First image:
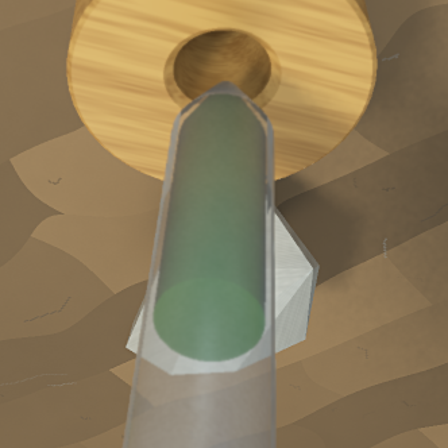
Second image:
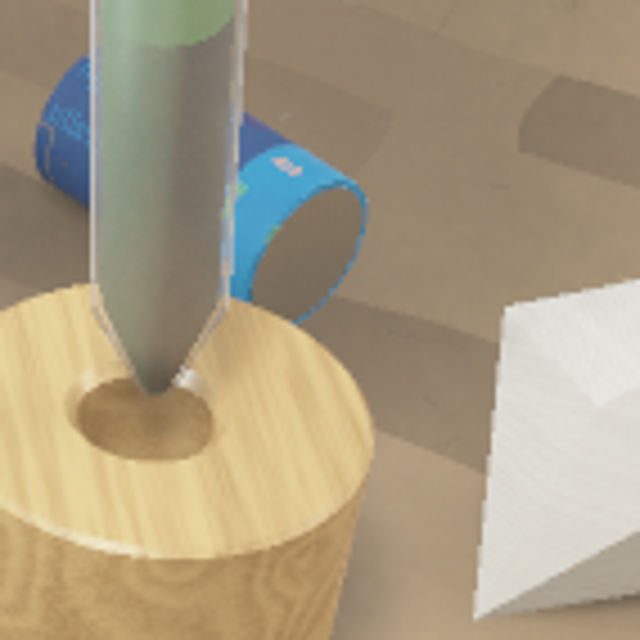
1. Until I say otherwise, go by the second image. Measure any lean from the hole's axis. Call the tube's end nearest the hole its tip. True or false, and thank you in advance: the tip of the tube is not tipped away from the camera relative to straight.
False
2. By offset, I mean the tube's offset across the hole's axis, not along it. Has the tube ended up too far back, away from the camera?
Yes
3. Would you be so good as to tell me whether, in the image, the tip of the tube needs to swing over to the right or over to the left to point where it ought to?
It needs to swing 5.0° over to the left.
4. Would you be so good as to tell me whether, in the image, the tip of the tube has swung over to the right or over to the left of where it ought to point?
It has swung 5.0° over to the right.
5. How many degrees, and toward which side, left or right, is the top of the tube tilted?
5.0 degrees, left
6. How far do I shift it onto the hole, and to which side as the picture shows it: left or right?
0.9 mm to the left
